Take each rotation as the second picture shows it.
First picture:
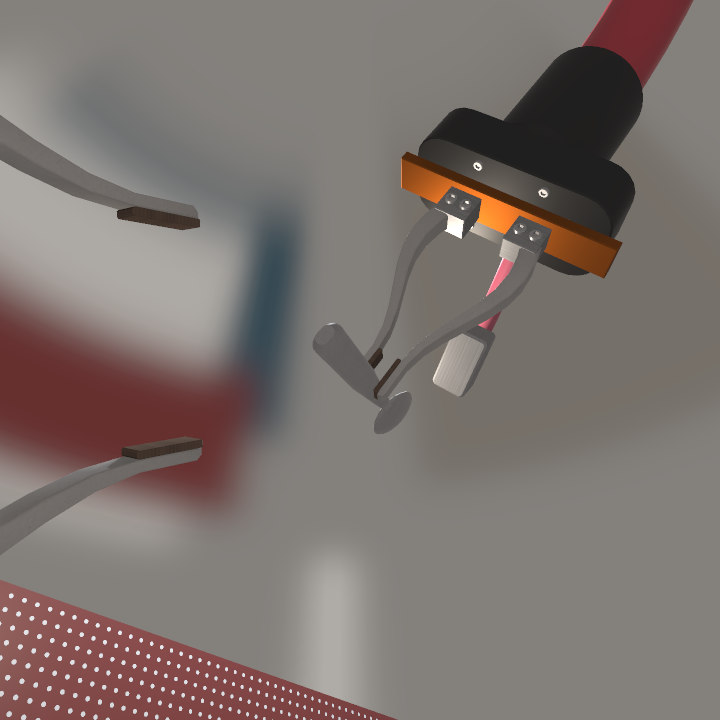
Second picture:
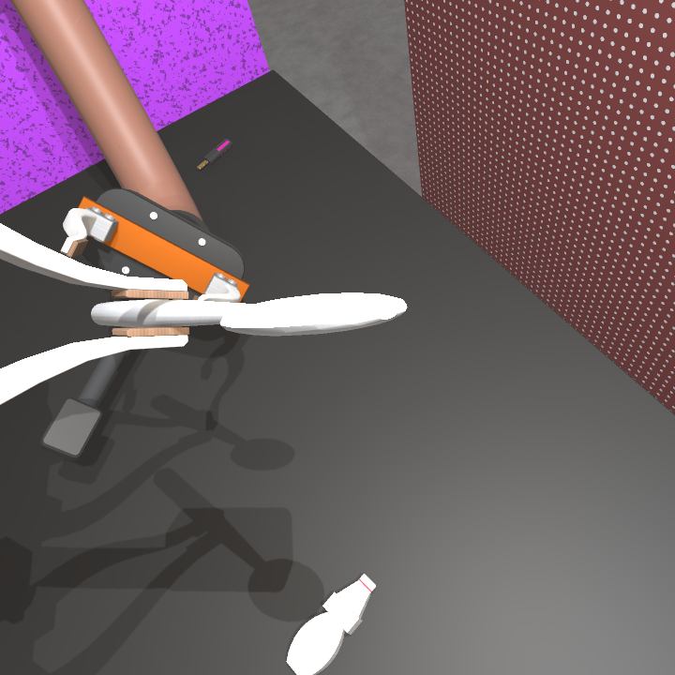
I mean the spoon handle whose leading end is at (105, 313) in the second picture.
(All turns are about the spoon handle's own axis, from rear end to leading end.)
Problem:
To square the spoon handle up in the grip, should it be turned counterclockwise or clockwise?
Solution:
clockwise

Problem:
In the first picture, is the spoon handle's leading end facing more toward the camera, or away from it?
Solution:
toward

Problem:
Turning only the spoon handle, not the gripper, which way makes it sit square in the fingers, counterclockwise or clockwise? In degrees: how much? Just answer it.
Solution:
clockwise, 10°
